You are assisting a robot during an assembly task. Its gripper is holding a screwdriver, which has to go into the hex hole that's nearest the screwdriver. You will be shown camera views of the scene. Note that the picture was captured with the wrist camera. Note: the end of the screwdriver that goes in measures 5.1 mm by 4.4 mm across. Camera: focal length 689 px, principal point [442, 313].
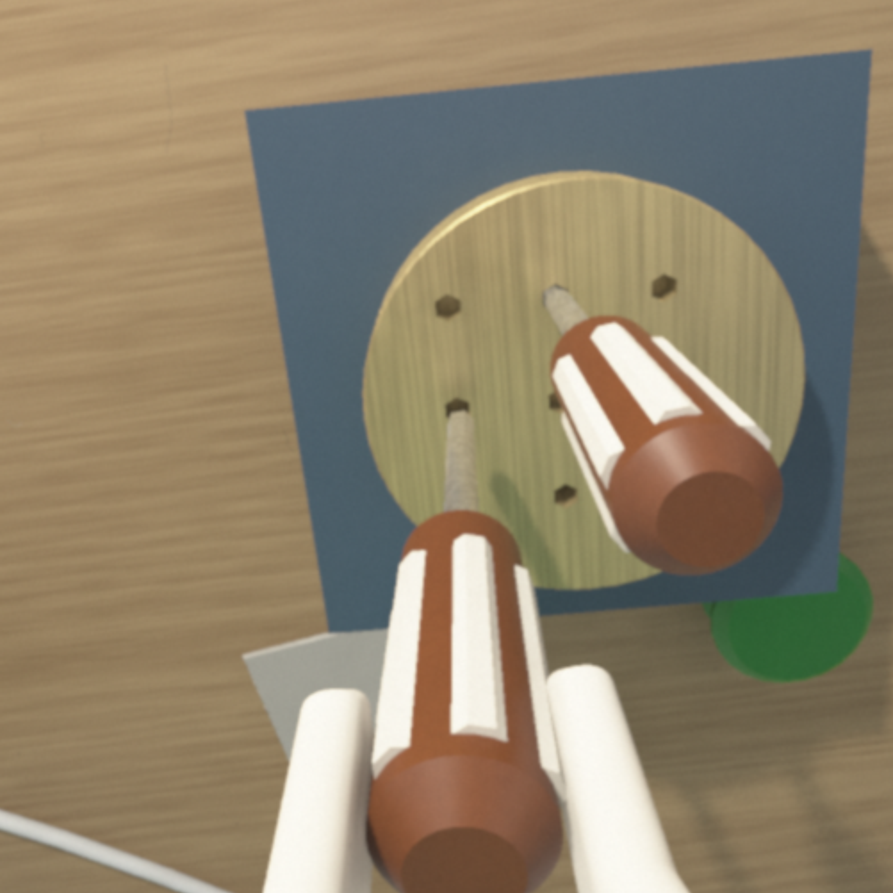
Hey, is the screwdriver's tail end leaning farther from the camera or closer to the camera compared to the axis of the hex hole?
closer
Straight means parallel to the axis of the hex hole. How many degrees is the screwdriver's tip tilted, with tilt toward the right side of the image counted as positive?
2°
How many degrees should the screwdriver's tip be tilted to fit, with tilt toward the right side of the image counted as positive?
-2°
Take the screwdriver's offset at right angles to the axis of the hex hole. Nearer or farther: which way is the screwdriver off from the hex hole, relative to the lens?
Nearer
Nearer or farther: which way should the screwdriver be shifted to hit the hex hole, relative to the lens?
Farther
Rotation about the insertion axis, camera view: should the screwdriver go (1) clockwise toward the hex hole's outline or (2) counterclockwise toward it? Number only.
2
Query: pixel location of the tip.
[460, 421]
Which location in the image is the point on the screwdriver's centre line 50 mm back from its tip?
[461, 581]
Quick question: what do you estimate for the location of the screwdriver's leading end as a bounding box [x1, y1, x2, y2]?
[448, 410, 473, 433]
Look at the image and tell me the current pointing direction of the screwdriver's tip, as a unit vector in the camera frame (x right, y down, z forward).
[0.02, -0.24, 0.97]
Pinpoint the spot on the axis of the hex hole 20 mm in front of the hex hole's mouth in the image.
[461, 455]
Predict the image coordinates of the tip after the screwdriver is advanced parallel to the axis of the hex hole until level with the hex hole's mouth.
[459, 404]
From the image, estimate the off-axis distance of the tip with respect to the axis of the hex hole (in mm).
1.3 mm
